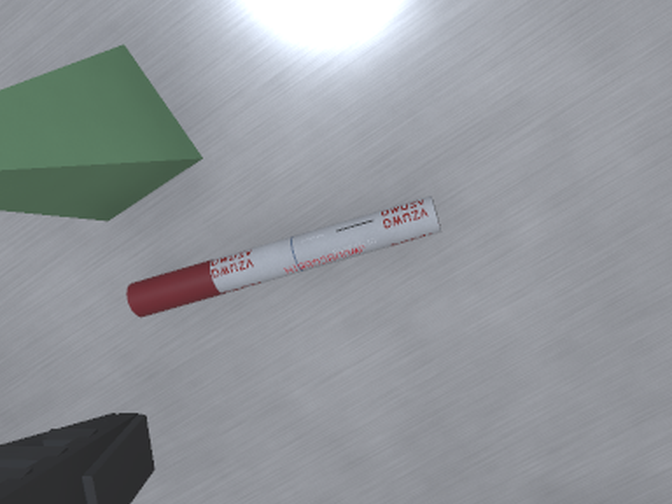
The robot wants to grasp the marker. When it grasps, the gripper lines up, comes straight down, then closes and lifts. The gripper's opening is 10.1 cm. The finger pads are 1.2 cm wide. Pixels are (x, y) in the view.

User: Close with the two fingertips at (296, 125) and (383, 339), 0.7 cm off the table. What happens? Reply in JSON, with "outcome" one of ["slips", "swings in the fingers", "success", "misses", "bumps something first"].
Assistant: {"outcome": "success"}
